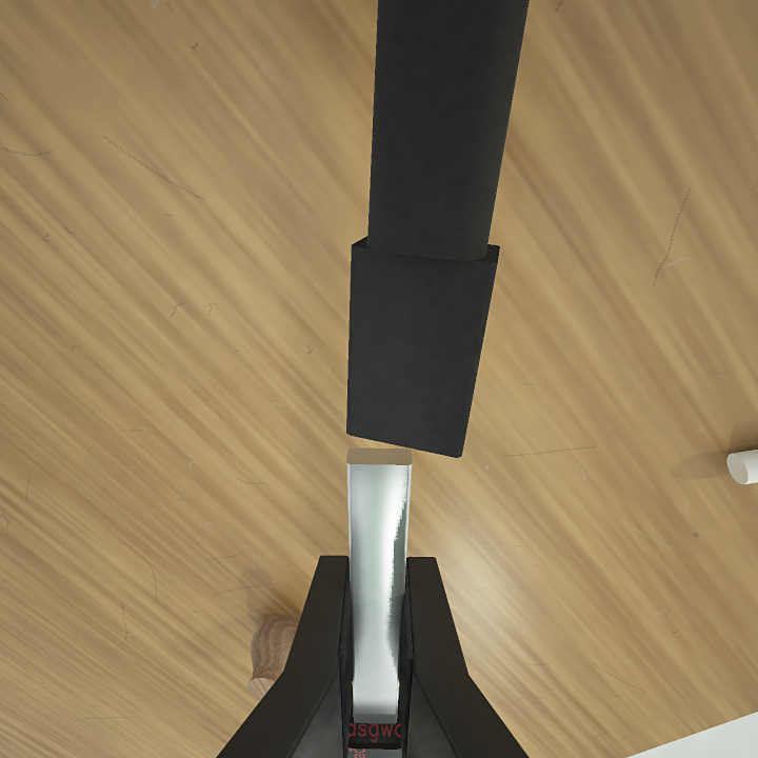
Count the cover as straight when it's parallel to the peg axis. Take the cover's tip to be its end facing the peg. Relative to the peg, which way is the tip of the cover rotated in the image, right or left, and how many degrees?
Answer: Left, 3 degrees
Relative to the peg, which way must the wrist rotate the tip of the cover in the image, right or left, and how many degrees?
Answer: Right, 3 degrees
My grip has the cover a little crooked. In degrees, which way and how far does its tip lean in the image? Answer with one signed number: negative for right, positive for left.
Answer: 3°
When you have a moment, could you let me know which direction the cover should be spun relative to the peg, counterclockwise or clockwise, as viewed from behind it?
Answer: Counterclockwise
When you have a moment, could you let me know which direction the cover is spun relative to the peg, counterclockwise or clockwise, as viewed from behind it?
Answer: Clockwise
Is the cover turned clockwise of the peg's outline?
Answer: Yes.
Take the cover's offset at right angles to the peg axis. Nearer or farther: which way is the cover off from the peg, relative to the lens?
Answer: Nearer
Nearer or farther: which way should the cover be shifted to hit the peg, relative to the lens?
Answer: Farther
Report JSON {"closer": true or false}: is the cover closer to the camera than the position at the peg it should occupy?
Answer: {"closer": true}
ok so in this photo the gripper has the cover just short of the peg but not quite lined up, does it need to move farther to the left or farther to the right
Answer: farther to the left
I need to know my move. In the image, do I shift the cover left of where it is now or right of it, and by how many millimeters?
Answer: Left of it, 3.2 mm
